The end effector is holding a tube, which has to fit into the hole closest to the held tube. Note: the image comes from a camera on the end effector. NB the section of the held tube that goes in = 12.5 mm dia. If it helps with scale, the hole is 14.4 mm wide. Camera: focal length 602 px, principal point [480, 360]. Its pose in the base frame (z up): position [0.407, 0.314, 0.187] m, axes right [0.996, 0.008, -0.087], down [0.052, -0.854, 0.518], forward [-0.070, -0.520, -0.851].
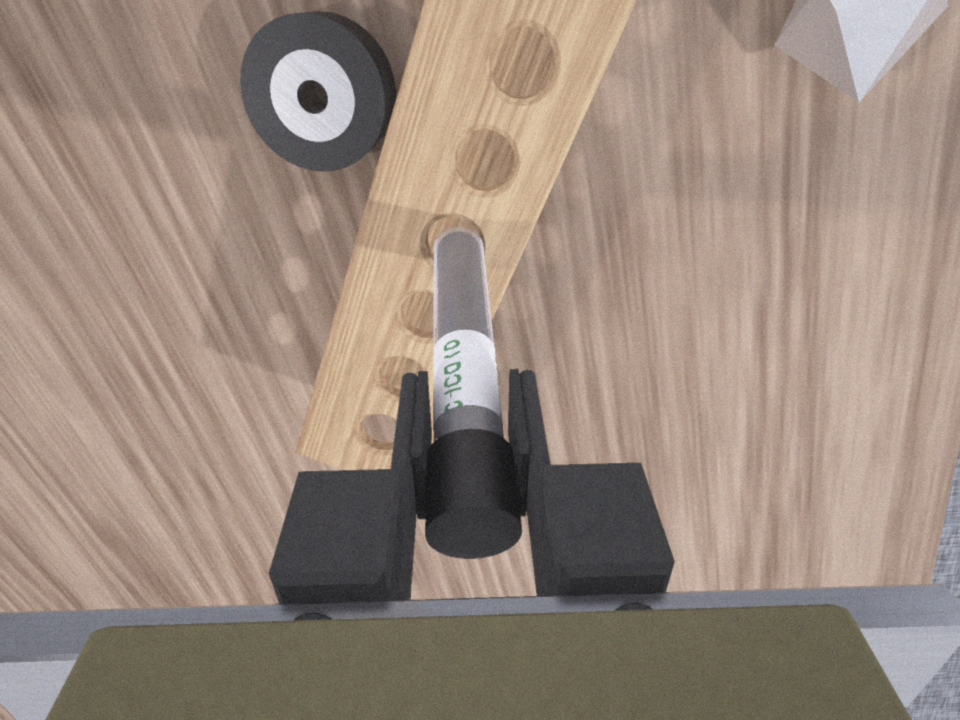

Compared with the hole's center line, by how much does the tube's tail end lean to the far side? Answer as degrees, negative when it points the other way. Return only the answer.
8.3

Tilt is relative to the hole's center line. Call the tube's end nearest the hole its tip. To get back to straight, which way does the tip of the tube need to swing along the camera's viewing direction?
Away from the camera

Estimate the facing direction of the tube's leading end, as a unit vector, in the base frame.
[-0.14, 0.20, -0.97]

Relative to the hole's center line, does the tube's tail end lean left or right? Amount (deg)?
right, 11.4 deg

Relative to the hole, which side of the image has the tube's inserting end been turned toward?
Left

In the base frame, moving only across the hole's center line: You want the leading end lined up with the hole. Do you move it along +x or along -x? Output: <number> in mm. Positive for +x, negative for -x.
-1.7

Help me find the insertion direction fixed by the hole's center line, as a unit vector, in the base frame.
[0.00, 0.00, -1.00]

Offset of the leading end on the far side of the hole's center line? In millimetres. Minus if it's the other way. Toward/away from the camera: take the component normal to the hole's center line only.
-0.9

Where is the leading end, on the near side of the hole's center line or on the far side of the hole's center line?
near side
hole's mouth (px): [452, 245]
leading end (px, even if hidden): [458, 246]
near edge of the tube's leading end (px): [465, 227]
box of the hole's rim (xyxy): [424, 218, 480, 271]
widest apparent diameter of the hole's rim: 57 px
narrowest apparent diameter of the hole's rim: 52 px
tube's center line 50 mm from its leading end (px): [465, 386]
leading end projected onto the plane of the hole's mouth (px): [459, 244]
